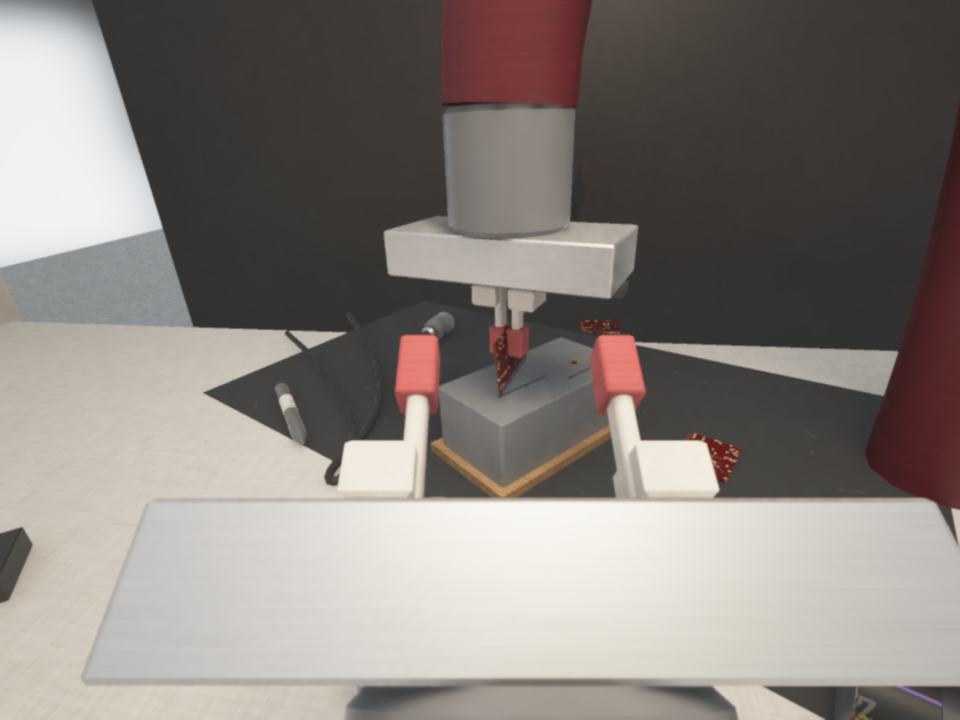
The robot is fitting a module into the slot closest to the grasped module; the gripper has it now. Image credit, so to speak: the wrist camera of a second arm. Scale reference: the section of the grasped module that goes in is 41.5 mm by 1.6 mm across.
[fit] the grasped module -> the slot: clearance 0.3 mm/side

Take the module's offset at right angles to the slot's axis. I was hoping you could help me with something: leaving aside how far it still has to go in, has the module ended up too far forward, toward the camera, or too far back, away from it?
forward
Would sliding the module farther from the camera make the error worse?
No
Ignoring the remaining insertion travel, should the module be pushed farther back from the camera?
Yes.
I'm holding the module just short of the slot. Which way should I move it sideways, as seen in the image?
Right.
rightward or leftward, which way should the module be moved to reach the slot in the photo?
rightward
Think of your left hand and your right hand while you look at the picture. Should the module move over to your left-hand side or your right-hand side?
It should move over to the right-hand side.
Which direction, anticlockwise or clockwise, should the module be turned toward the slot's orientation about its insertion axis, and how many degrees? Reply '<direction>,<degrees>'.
clockwise,23.9
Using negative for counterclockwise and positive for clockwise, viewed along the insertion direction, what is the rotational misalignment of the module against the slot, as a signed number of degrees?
-23.9°
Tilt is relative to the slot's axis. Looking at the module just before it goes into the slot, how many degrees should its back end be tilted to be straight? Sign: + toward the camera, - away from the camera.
-7.0°
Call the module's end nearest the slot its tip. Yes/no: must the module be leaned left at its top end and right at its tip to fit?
no
